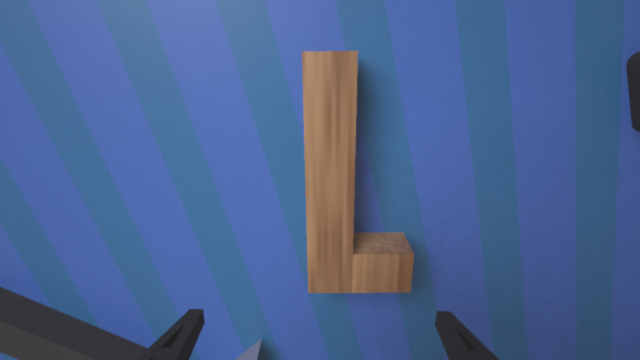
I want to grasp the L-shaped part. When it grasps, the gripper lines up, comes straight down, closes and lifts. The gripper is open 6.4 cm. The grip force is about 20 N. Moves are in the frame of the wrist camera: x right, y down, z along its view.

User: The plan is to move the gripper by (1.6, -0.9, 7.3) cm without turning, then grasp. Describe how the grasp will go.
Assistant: The fingers miss it, and close on air.

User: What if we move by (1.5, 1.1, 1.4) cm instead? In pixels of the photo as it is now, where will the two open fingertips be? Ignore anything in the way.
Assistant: (267, 332) and (468, 334)

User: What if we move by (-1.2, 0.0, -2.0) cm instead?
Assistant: (113, 355) and (412, 358)

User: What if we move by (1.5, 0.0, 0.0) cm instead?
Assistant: (258, 315) and (490, 317)

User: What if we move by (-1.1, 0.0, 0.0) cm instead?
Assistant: (162, 315) and (394, 317)
